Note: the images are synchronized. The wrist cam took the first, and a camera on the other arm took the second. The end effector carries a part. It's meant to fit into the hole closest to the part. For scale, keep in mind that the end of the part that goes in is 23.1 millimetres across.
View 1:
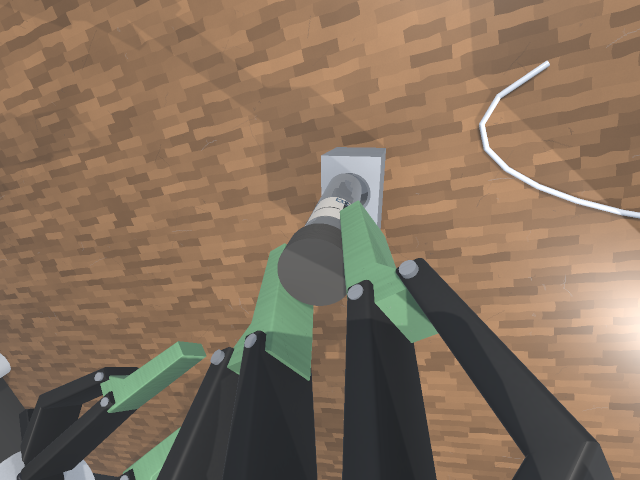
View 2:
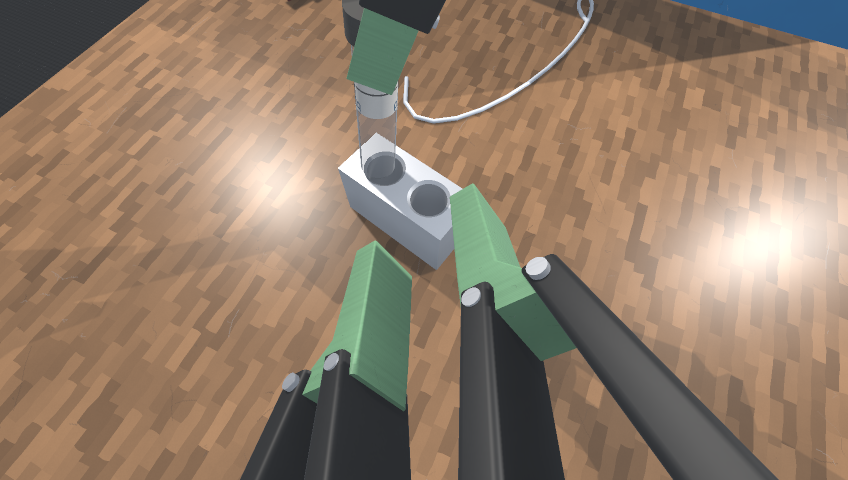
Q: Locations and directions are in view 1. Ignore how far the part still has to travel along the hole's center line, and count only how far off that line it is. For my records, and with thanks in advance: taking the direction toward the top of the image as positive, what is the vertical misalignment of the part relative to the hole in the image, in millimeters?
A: +3.4 mm
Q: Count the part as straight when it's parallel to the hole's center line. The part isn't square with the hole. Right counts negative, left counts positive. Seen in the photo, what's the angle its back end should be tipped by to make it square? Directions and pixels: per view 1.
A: 5°
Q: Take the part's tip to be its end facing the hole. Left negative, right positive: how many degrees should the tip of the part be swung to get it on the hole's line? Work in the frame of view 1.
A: 5°
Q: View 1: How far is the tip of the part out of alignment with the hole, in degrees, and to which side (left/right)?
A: 5 degrees, left
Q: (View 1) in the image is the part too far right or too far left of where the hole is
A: too far left
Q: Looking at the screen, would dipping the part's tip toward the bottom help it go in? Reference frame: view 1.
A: Yes
